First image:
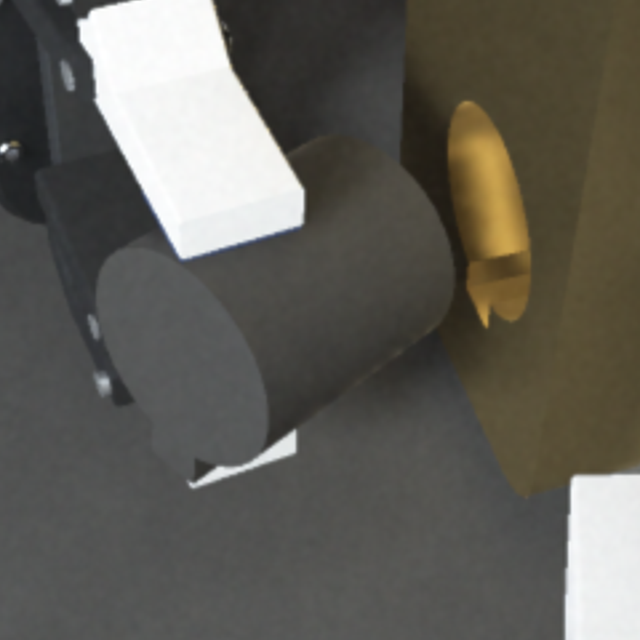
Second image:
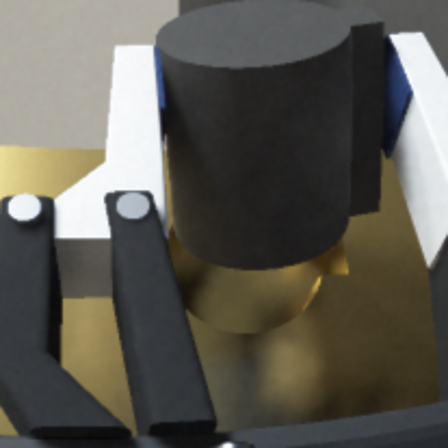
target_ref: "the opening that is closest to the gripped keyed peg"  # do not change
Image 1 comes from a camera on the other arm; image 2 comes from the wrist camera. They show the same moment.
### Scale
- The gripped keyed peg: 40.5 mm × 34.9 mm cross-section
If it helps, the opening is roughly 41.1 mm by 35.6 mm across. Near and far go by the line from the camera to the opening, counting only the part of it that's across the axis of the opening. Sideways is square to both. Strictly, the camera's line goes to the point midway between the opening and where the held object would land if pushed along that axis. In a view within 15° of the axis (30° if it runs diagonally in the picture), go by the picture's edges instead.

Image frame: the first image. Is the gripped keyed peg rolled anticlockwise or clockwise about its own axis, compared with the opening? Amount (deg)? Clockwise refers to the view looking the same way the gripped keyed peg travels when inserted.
anticlockwise, 1.3°
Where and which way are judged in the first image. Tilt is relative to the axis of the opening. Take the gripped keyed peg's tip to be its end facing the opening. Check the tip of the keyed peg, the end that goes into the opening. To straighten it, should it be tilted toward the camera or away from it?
Toward the camera
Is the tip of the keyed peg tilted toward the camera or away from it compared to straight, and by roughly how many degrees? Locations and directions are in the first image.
Away from the camera, 26.9°
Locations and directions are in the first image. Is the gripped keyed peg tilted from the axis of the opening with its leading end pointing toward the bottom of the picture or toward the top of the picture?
up
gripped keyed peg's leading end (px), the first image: (366, 238)
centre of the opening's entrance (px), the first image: (487, 211)
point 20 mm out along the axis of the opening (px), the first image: (367, 238)
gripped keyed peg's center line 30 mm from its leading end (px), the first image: (229, 327)
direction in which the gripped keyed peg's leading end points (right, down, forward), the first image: [0.66, -0.44, 0.61]
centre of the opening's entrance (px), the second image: (243, 258)
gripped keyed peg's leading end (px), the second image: (261, 217)
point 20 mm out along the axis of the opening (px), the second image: (261, 217)
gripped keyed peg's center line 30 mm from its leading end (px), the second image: (256, 79)
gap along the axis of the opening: 0.0200 m
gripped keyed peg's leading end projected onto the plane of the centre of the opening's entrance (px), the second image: (243, 258)
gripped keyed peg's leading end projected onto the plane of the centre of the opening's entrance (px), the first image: (487, 211)
